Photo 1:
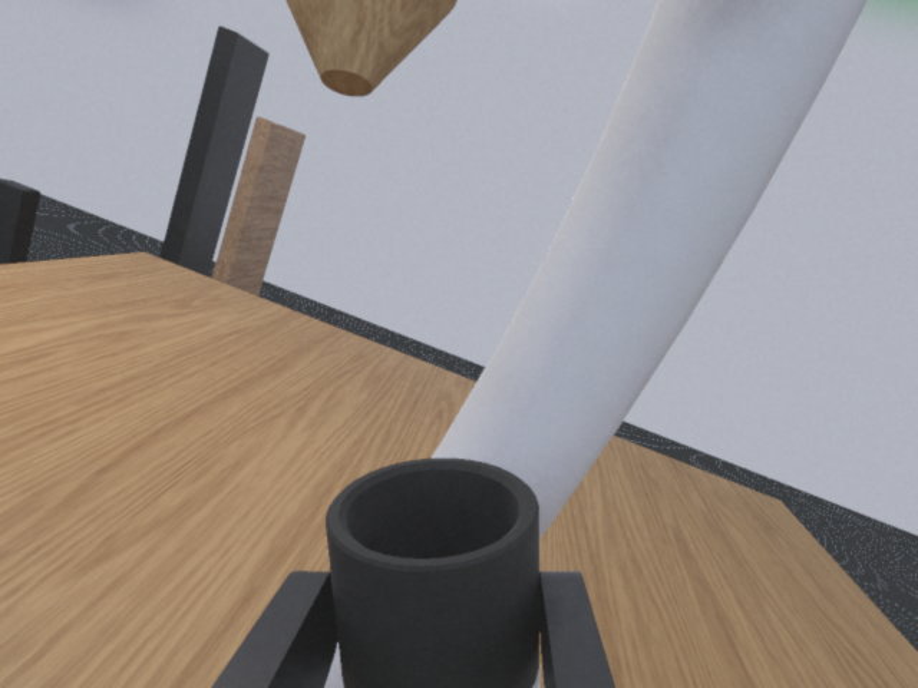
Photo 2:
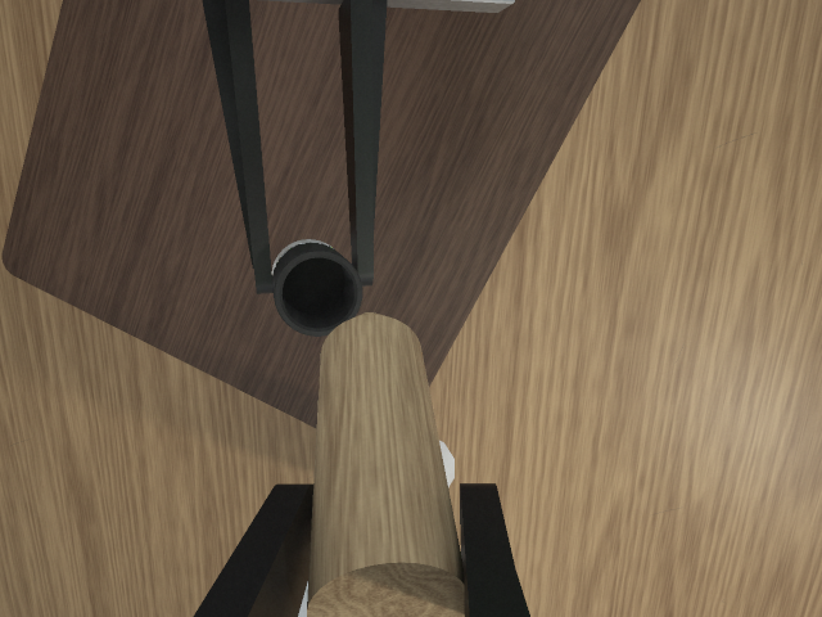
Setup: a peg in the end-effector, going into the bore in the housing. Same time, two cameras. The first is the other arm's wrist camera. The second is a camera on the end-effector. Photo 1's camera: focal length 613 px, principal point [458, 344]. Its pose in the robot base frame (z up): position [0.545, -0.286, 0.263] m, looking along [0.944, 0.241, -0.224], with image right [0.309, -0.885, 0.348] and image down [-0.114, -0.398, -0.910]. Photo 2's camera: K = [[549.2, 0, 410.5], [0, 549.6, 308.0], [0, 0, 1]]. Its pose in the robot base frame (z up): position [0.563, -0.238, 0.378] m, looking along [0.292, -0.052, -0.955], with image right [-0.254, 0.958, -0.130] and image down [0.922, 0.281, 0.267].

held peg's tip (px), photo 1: [346, 83]
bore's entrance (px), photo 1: [432, 503]
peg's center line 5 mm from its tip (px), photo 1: [354, 36]
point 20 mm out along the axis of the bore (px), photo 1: [424, 346]
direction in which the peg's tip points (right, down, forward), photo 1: [-0.13, 0.99, -0.09]
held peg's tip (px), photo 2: [369, 322]
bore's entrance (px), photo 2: [319, 294]
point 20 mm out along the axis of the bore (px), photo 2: [327, 308]
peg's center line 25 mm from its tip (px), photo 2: [374, 403]
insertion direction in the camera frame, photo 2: [-0.26, -0.21, 0.94]
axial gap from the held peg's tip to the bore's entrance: 48 mm
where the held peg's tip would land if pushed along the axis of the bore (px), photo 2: [339, 284]
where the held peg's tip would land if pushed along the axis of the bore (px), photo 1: [381, 513]
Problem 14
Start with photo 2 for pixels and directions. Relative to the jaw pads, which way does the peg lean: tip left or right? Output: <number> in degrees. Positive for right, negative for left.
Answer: -8
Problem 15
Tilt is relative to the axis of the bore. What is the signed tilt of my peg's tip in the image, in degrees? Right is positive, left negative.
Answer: 8°
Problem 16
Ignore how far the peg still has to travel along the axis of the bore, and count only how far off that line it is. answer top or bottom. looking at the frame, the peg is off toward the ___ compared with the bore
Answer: top
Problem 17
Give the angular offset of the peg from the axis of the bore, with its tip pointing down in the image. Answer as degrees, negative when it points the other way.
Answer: -21
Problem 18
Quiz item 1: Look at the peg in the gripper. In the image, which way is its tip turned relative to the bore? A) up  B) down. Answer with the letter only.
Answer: A
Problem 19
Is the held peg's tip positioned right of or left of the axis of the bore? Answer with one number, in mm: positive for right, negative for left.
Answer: 6
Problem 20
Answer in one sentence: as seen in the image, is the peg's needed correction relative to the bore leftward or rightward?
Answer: Its needed correction is leftward.
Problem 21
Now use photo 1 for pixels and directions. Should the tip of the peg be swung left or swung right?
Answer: It should be swung right.
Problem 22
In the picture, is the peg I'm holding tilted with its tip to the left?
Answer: Yes
